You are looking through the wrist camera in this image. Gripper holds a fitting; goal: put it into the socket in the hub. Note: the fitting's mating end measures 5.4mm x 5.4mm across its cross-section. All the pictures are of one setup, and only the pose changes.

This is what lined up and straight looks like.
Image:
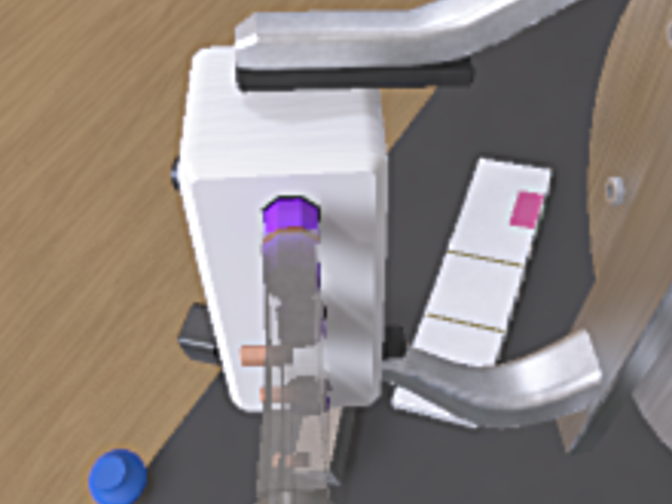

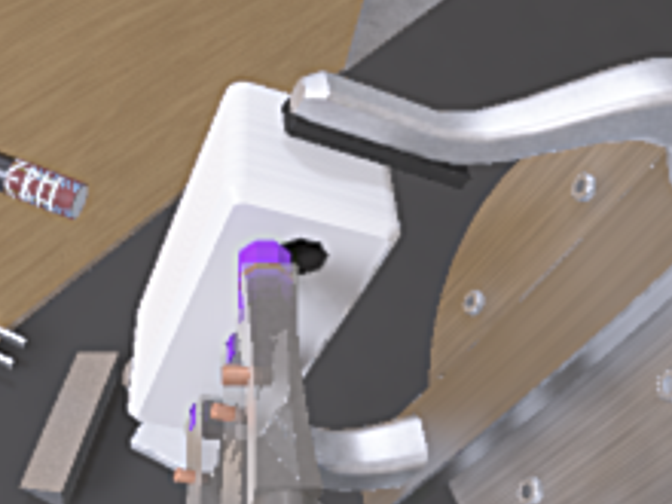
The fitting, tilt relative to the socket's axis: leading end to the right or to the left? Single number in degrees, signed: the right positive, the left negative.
-2

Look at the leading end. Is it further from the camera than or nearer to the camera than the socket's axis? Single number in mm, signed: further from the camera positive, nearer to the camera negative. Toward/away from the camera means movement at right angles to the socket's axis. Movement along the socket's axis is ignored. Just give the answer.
-3.0

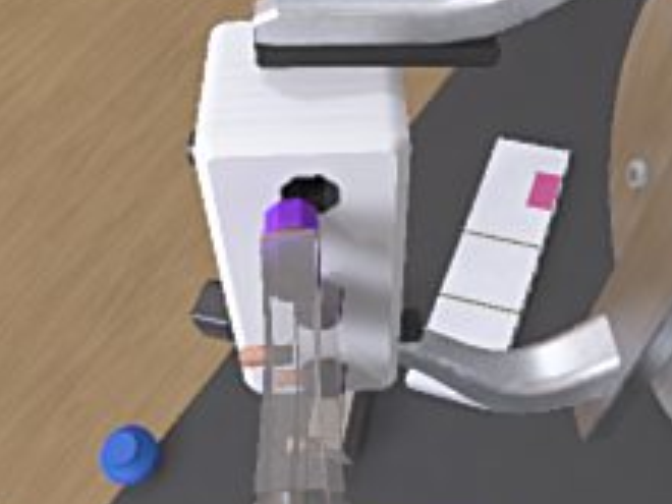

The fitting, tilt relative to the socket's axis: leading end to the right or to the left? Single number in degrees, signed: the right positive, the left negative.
-1

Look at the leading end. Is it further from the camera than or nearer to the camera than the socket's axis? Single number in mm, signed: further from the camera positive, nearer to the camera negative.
3.0

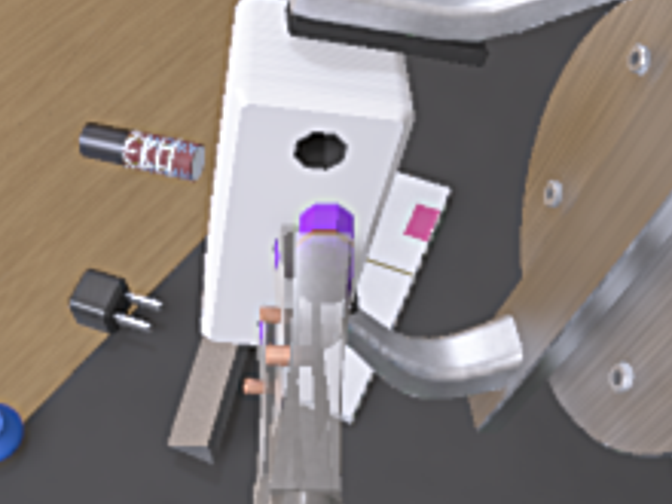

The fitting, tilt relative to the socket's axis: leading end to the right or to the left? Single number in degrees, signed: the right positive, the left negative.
5

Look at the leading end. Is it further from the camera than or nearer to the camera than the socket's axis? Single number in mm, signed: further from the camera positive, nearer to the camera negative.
-2.1

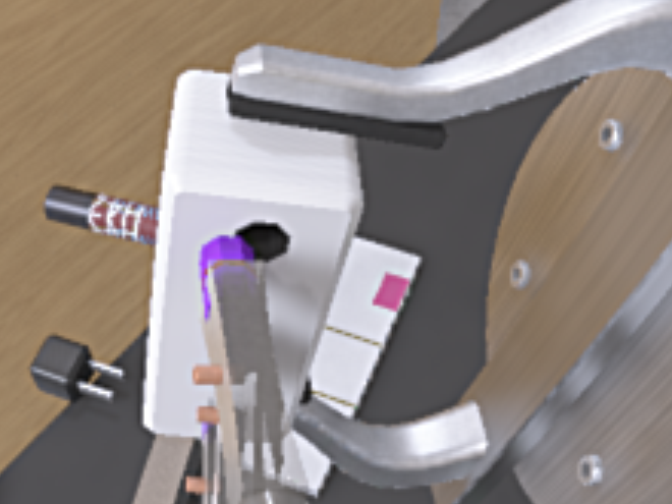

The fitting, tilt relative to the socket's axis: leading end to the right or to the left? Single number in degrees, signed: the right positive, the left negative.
-8

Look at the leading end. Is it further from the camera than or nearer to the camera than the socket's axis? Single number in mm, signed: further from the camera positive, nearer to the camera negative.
1.4

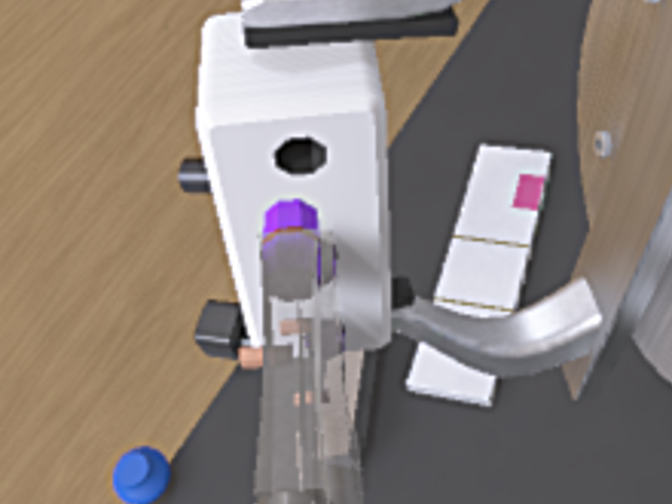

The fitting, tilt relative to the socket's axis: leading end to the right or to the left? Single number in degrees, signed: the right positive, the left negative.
2

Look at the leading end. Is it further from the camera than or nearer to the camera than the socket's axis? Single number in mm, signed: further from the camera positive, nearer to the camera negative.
-2.2

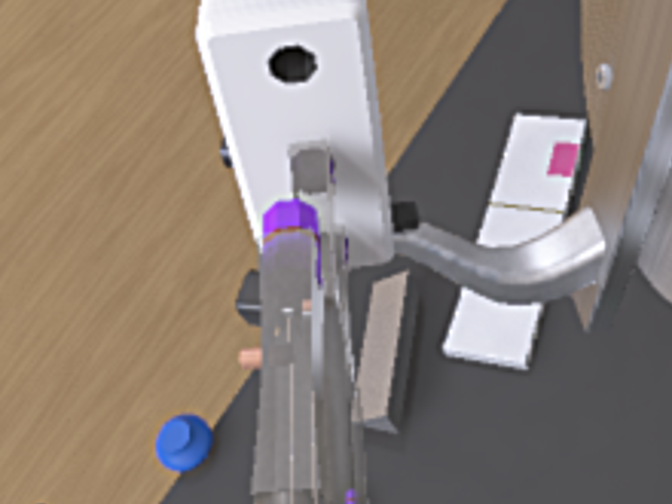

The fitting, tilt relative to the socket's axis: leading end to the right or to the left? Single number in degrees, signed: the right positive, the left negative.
0

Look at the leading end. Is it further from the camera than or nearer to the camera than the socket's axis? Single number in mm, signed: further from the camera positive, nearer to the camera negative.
0.0

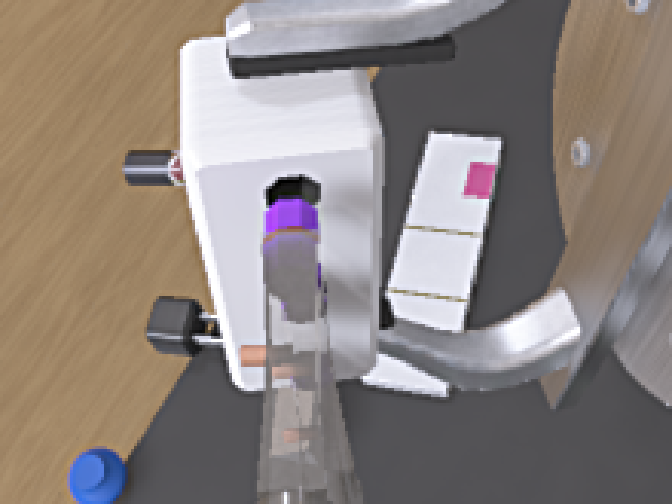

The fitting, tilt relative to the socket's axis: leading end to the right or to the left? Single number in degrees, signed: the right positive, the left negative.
6

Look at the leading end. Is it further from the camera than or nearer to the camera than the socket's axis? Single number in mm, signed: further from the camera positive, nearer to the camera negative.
-1.1
